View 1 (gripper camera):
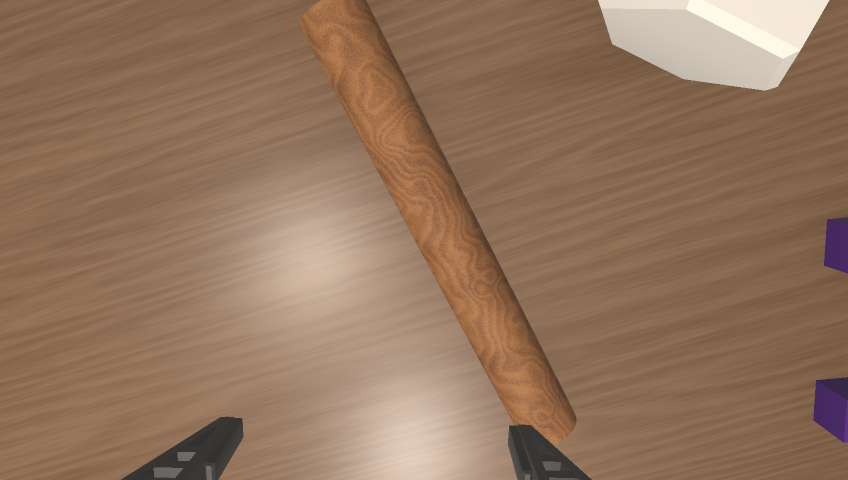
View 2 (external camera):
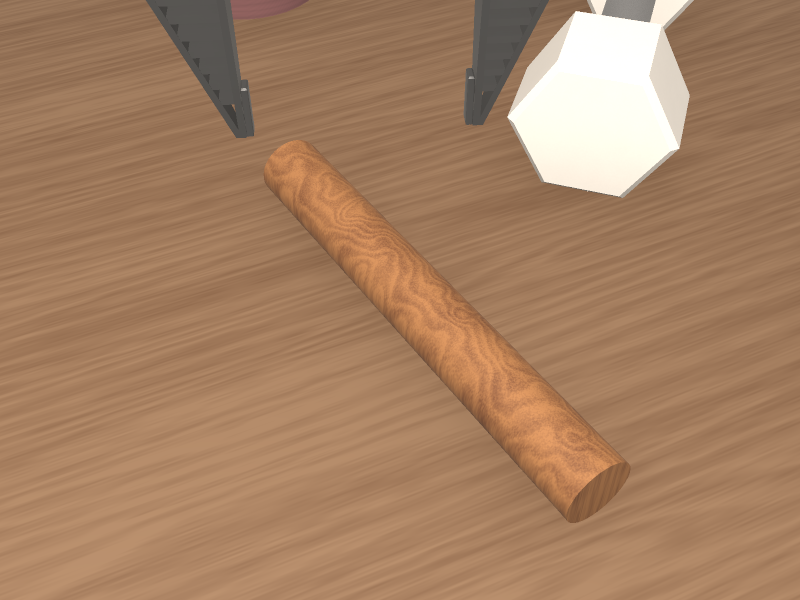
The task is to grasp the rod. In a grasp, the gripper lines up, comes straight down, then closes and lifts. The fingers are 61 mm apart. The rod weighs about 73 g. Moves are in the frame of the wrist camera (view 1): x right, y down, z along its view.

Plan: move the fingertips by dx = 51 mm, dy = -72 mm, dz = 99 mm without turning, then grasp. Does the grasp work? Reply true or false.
false
